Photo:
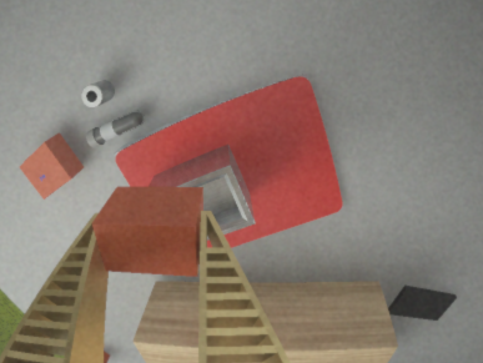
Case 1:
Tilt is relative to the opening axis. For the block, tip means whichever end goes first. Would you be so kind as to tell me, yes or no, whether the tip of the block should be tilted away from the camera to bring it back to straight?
Yes
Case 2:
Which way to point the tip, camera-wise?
Away from the camera.
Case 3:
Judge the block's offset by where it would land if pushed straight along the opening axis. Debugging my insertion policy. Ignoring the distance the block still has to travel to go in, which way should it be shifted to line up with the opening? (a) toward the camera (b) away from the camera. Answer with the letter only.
b
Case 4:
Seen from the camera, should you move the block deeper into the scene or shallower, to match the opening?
Deeper
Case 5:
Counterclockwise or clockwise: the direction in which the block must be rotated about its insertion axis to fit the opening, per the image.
counterclockwise
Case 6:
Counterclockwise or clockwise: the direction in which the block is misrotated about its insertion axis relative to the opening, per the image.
clockwise
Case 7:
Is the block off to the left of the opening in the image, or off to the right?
It's off to the left.
